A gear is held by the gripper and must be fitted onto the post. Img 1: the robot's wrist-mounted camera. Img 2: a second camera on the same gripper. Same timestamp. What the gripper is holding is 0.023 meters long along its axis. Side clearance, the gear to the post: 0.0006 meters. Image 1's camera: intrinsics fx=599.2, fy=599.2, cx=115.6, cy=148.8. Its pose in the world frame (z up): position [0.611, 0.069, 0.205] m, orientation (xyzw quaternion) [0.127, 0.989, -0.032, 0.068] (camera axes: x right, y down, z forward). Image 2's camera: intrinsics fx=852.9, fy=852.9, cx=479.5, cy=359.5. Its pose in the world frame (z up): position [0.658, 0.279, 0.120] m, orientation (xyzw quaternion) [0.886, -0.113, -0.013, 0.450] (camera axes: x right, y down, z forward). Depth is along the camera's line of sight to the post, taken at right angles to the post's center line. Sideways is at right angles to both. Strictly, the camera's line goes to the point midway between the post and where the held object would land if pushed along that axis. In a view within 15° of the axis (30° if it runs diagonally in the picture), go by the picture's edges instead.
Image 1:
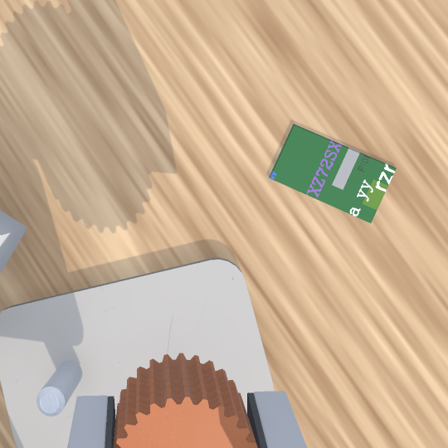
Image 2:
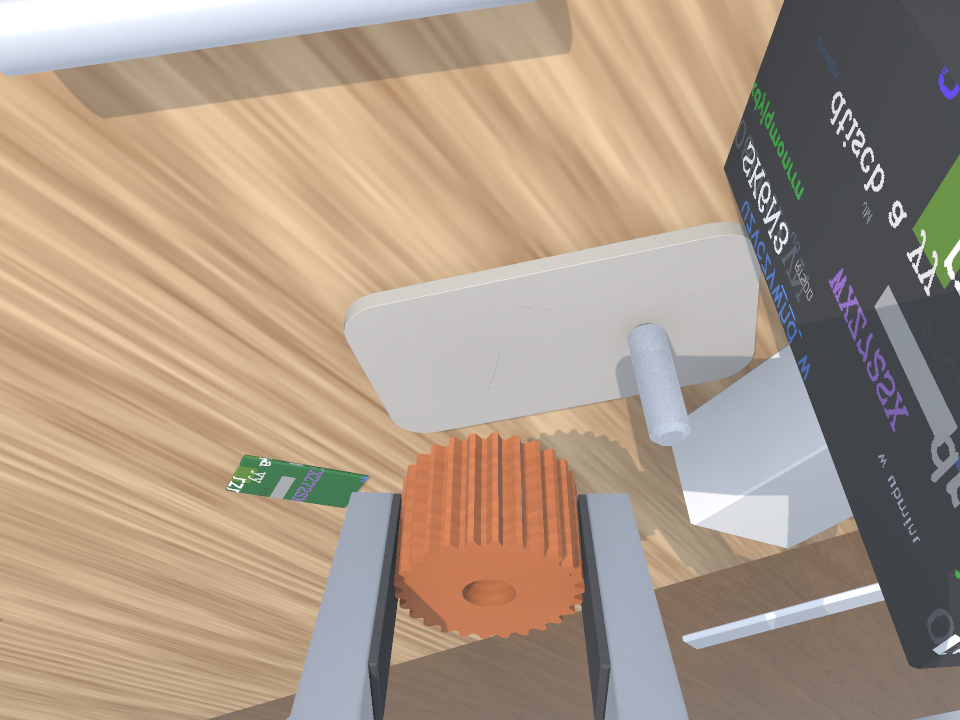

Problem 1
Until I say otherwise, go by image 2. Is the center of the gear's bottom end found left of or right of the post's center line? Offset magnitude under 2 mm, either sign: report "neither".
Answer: Left
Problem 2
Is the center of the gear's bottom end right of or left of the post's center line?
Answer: Left
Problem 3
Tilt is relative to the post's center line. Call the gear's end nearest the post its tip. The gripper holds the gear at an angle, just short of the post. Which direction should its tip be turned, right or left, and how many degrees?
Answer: Left, 4 degrees
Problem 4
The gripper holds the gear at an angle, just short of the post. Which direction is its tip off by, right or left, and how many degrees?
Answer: Right, 4 degrees
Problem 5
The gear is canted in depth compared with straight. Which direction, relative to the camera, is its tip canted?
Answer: Away from the camera
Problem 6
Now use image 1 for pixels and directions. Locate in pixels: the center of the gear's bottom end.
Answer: (180, 414)
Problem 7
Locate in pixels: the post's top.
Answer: (49, 403)
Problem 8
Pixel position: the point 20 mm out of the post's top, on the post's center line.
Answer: (29, 432)
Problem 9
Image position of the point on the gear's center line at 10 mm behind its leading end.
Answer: (182, 435)
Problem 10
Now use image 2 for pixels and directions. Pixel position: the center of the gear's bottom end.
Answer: (489, 488)
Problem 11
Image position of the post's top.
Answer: (671, 438)
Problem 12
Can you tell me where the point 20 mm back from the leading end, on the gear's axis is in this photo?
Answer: (489, 577)
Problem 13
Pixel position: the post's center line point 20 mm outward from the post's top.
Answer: (693, 528)
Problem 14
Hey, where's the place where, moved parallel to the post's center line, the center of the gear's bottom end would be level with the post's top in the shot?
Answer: (486, 452)
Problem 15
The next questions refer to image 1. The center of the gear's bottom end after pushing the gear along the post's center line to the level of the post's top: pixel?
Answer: (181, 403)
